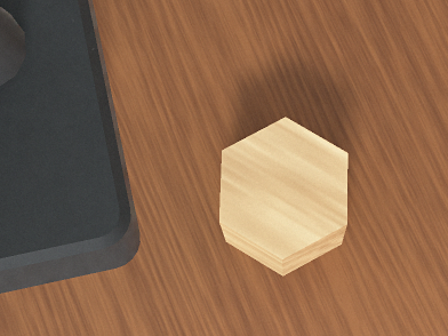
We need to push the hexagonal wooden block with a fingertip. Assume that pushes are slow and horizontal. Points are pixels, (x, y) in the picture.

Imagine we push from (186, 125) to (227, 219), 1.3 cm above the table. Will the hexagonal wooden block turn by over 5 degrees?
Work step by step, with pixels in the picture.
In the picture, it goes mostly down.
The center of mass is at (284, 199).
The push's line passes left of the center of mass.
Pushing down, left of the center of mass, turns it counterclockwise.
Answer: Yes
